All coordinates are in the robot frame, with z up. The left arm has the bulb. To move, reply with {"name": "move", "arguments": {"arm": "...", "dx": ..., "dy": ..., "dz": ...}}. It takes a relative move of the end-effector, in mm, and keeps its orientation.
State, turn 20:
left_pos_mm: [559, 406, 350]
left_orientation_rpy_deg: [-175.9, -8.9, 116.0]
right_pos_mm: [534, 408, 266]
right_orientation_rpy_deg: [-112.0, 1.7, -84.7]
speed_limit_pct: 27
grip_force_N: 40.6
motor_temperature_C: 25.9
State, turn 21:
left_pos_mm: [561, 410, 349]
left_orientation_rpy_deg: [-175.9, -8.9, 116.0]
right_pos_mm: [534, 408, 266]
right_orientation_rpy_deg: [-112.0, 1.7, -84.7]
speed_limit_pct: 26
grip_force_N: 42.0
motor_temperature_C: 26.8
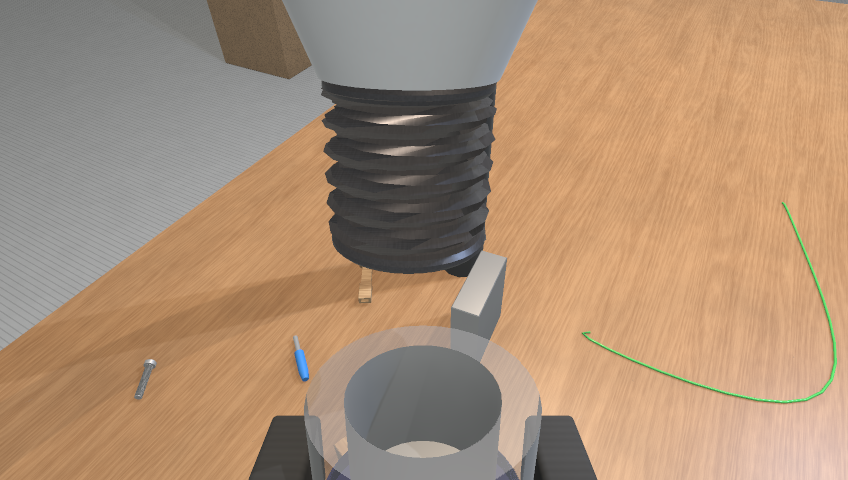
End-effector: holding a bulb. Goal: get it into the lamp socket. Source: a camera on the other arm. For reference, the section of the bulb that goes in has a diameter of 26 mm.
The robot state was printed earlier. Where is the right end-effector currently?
[534, 408, 266]
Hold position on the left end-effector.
{"name": "move", "arguments": {"arm": "left", "dx": 0, "dy": 0, "dz": 0}}
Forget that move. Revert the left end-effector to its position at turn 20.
{"name": "move", "arguments": {"arm": "left", "dx": -2, "dy": -4, "dz": 1}}
